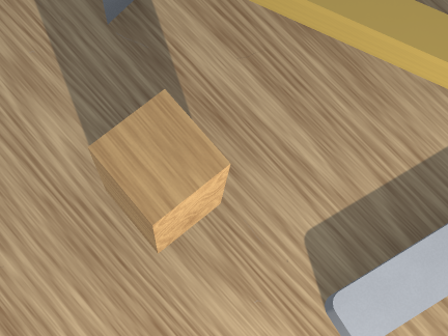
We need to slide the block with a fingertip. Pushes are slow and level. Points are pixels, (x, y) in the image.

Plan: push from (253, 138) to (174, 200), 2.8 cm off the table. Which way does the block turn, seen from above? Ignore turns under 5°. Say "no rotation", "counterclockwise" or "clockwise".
clockwise
